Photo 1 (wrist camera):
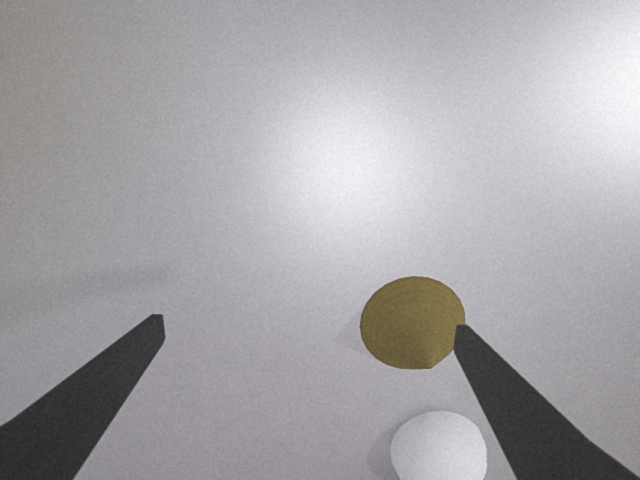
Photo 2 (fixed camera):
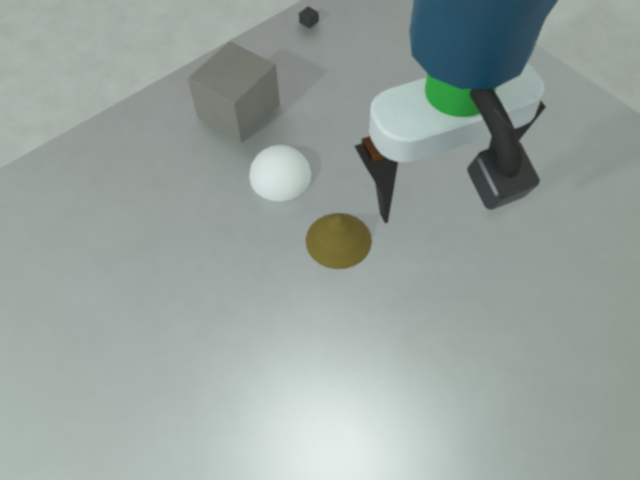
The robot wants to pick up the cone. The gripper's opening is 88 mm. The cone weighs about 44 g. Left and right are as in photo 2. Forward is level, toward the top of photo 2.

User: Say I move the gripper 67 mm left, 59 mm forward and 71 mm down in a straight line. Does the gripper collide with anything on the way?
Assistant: No
